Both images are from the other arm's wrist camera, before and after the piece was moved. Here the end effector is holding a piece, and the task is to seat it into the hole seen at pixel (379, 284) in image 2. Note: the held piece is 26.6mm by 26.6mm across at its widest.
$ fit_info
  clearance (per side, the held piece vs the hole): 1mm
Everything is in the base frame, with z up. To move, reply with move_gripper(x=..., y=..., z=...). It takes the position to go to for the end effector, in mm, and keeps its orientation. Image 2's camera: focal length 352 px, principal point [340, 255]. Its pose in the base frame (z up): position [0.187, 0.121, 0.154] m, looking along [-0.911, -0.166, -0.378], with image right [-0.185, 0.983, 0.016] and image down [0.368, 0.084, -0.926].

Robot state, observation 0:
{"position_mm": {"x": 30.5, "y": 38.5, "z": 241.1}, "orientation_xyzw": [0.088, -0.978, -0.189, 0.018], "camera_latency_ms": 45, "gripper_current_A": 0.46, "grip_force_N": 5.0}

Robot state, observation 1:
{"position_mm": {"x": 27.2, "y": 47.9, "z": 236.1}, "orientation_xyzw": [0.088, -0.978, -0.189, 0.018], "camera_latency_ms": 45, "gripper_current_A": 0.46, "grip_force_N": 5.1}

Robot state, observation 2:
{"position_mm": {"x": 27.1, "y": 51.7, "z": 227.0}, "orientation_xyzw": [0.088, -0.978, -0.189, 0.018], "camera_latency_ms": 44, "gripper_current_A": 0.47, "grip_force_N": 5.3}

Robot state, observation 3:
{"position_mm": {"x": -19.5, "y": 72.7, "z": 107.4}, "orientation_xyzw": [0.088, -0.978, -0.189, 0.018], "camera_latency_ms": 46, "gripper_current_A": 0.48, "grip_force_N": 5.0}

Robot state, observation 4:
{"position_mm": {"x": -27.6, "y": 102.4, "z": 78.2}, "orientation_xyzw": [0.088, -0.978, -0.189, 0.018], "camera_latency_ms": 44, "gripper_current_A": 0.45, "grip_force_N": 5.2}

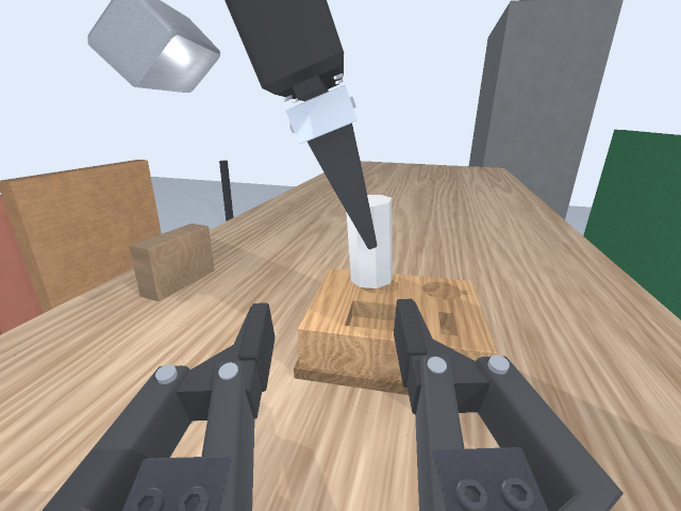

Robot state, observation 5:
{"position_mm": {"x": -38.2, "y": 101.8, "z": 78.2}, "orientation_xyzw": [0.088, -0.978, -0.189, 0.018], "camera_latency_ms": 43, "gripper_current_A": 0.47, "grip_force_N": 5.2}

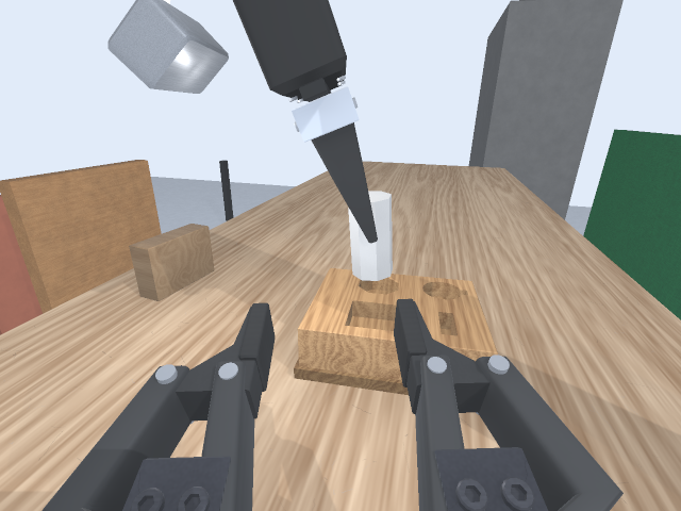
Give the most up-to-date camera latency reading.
43 ms

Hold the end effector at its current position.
move_gripper(x=-38.2, y=101.8, z=78.2)
